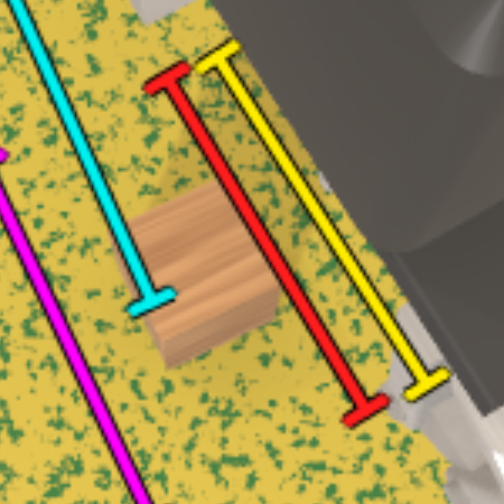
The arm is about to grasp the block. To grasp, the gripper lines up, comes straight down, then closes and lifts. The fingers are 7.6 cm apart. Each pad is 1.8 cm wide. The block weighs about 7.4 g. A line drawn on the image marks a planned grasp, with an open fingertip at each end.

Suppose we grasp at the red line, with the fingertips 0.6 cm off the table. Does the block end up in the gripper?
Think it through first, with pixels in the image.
Open fingertips: (167, 78) and (365, 410)
Way in: clear.
The fingers overlap it by 1.8 cm from their tips.
Width at the pads: 2.1 cm
Once gripped, the pads press on it head-on.
Weight: about 7.4 g
Center of mass: (195, 277), 1.0 cm horizontally from the middle of where it's gripped
The pads can hold that.
Answer: Yes.
